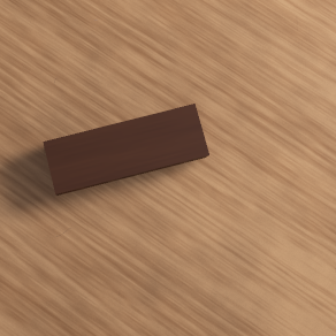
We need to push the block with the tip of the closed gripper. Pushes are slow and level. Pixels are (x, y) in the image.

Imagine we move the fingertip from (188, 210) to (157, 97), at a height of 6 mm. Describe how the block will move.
It slides, and turns counterclockwise by about 50° (seen from above).
